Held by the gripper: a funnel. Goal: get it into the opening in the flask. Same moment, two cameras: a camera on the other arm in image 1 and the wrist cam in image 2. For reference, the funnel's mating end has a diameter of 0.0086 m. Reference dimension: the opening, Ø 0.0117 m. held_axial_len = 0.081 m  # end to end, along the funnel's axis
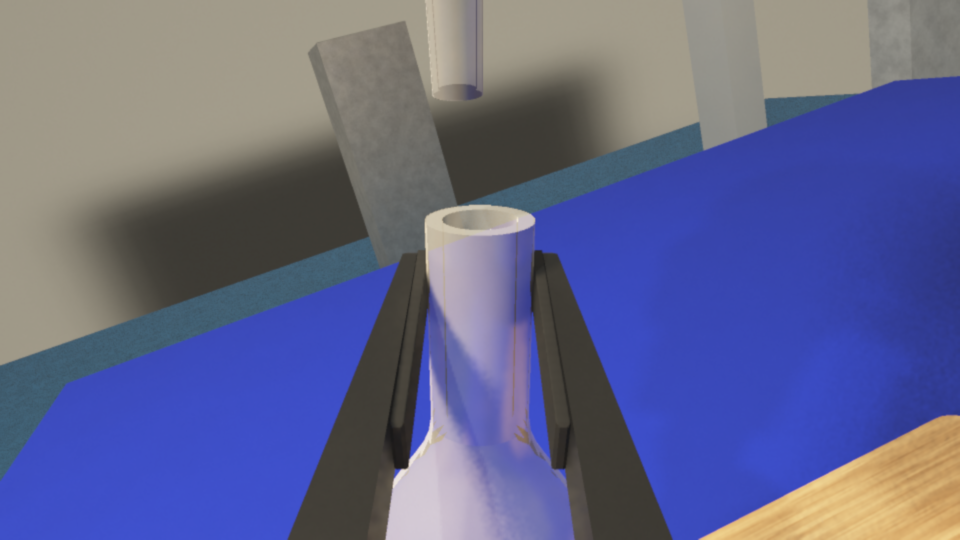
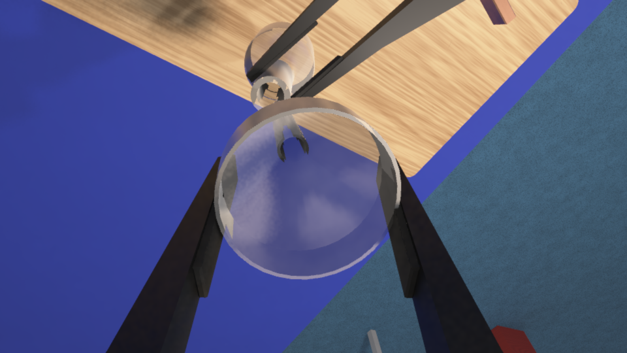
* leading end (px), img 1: (457, 94)
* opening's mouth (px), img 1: (480, 219)
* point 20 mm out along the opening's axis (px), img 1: (480, 83)
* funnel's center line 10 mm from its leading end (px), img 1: (455, 15)
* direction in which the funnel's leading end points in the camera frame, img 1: [0.02, 0.87, 0.50]
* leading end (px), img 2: (279, 109)
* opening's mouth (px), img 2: (270, 96)
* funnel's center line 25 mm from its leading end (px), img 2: (285, 126)
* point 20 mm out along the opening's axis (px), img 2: (266, 110)
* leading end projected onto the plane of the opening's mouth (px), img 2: (282, 95)
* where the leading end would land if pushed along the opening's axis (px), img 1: (459, 226)

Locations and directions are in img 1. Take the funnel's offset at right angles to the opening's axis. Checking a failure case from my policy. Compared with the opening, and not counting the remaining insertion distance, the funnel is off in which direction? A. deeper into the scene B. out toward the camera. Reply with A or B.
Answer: B

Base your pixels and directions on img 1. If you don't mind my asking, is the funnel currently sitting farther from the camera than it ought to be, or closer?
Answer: closer

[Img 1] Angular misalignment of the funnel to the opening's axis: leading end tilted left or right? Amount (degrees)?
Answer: 1° right

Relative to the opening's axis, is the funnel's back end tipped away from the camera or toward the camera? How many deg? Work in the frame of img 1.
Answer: 10° toward

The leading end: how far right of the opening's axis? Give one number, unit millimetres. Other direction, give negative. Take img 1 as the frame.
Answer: -3.1

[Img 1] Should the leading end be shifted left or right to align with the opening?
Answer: right

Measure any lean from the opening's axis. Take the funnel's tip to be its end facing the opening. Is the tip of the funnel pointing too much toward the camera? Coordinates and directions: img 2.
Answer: No

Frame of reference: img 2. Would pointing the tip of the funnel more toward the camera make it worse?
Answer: No
